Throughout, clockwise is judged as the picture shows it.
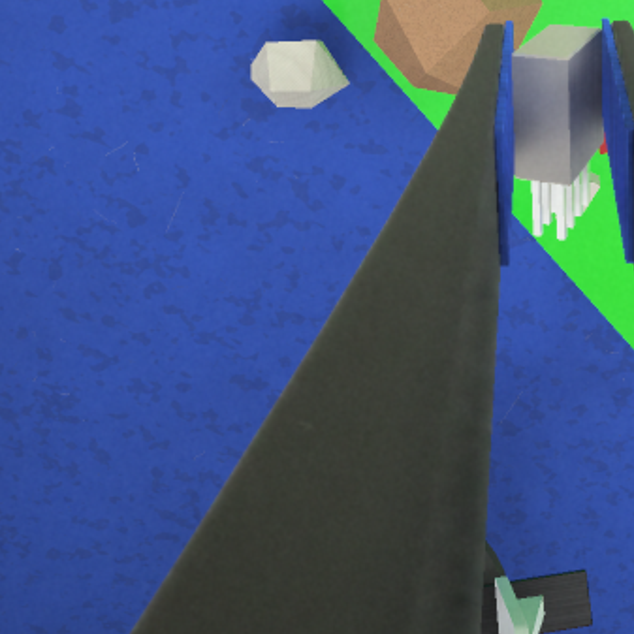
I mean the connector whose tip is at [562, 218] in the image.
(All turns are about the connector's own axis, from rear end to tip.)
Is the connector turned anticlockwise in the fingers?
no
